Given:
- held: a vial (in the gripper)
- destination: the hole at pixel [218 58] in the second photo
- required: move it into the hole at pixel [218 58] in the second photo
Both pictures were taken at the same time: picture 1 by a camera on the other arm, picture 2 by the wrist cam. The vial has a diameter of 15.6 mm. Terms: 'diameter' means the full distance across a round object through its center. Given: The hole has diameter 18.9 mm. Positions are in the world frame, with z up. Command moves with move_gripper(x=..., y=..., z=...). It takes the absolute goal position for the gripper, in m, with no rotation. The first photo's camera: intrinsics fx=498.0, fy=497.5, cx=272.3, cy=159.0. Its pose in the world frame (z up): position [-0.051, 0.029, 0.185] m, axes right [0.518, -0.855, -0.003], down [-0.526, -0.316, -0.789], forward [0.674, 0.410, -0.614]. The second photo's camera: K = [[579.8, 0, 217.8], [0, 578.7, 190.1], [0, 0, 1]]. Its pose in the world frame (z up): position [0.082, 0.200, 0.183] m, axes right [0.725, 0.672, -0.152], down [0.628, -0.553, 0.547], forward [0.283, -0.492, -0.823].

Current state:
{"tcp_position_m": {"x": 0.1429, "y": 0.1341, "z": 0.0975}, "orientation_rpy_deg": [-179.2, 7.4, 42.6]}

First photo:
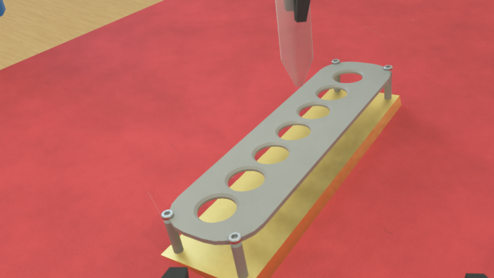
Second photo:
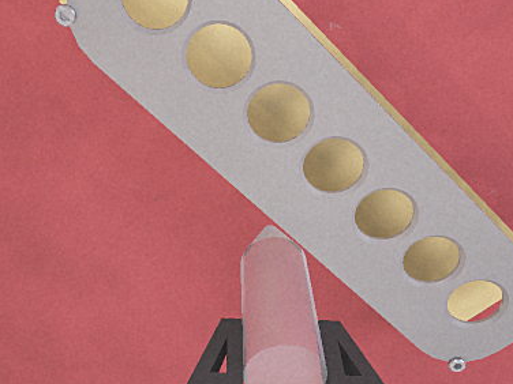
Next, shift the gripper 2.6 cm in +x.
move_gripper(x=0.1689, y=0.1341, z=0.0975)
